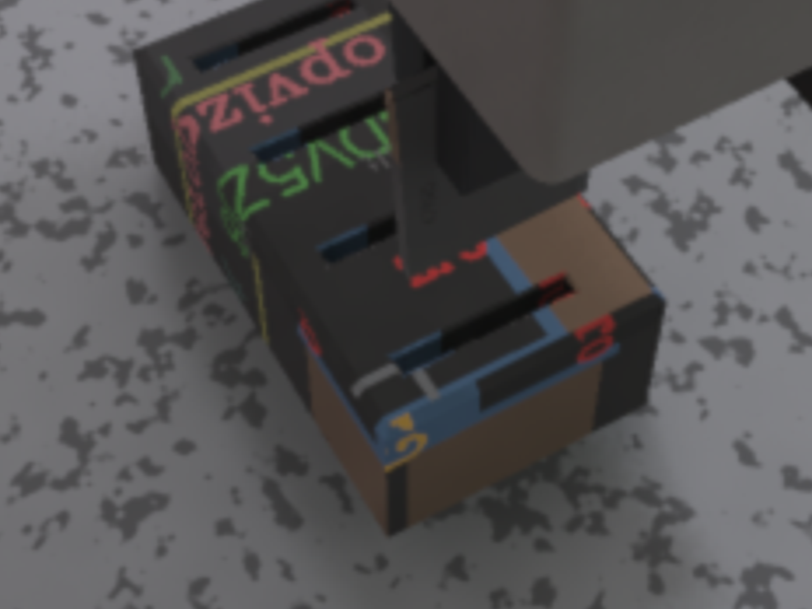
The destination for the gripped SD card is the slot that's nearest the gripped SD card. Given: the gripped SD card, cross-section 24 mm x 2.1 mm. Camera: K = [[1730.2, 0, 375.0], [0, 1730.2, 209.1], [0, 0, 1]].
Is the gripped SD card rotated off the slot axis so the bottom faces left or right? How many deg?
right, 2°
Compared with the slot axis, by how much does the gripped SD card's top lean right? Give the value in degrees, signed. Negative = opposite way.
-2
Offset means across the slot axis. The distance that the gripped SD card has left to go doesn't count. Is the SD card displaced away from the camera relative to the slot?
Yes
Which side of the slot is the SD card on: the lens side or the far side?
the far side
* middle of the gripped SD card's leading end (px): (495, 228)
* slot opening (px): (485, 322)
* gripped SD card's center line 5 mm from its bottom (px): (495, 203)
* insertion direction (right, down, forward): [0.02, 0.61, 0.79]
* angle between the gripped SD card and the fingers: 3°
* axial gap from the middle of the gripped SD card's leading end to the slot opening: 15.7 mm
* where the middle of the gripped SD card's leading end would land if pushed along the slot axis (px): (490, 305)
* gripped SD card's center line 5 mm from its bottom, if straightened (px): (497, 202)
